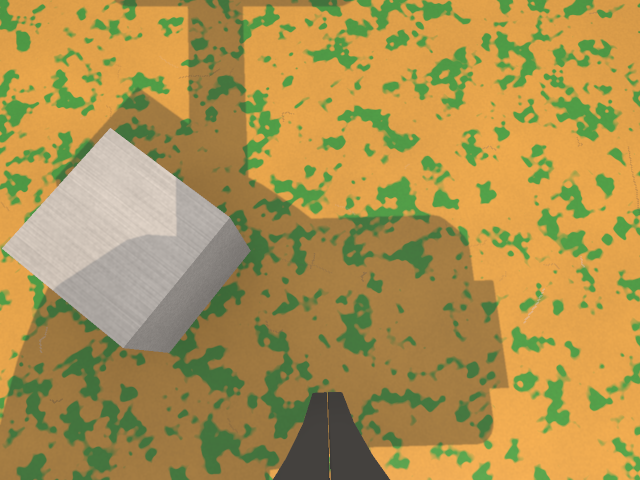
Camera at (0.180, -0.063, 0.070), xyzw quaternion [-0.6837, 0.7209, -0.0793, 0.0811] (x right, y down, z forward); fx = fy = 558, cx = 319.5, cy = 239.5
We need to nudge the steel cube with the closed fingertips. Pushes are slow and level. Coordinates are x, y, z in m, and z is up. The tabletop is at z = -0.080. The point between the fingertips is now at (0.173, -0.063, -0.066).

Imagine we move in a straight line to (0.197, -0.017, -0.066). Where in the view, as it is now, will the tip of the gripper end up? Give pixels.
(133, 307)

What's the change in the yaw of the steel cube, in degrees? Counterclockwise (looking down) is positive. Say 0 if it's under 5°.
-26

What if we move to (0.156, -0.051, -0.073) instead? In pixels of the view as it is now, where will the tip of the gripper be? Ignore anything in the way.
(280, 474)

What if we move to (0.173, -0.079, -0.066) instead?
(395, 398)
